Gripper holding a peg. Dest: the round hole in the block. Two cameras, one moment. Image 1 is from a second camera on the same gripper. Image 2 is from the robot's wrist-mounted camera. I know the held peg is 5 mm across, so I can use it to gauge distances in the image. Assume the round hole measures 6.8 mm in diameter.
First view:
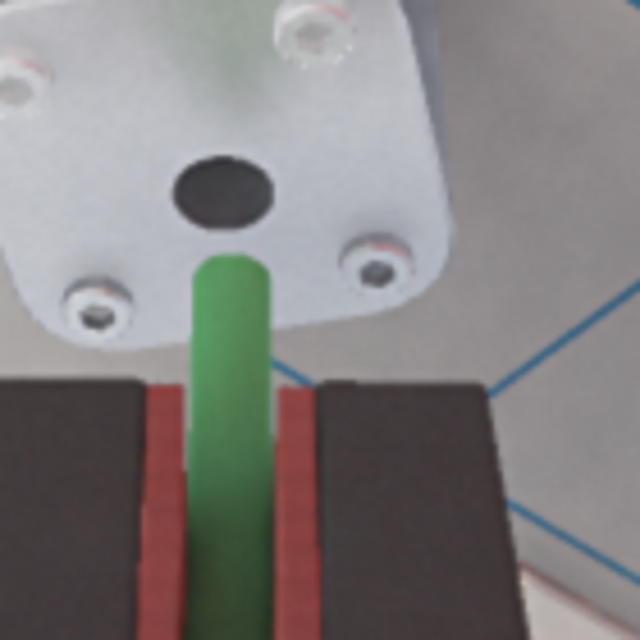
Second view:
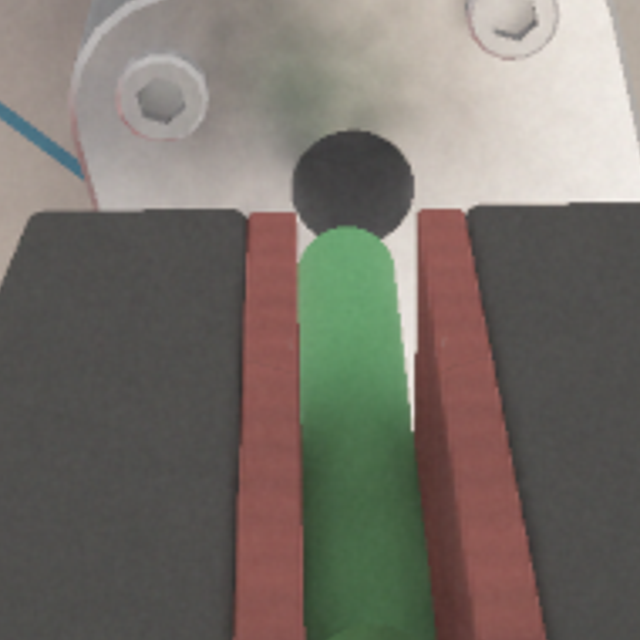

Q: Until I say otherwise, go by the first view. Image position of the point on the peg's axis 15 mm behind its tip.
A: (230, 460)
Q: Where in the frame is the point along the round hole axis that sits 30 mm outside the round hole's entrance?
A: (219, 550)
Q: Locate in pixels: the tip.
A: (231, 281)
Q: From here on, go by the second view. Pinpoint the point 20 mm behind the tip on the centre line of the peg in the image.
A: (358, 459)
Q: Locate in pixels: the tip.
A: (346, 272)
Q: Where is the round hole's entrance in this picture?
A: (352, 188)
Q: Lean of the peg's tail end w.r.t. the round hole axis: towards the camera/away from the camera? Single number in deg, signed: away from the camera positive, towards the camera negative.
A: 0.6
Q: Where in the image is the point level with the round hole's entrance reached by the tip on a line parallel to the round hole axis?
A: (342, 206)
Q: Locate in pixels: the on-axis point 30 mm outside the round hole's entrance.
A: (372, 441)
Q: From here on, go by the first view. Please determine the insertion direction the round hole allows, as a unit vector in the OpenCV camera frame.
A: [0.06, -0.69, 0.72]
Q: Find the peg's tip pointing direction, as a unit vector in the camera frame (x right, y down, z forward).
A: [0.06, -0.68, 0.73]
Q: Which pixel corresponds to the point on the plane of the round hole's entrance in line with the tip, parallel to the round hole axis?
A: (232, 182)
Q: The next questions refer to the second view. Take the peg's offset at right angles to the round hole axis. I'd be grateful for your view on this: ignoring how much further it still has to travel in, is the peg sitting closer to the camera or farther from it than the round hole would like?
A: farther
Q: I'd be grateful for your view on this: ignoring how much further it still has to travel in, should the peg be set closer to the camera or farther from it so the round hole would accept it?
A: closer
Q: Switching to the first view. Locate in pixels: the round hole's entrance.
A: (223, 194)
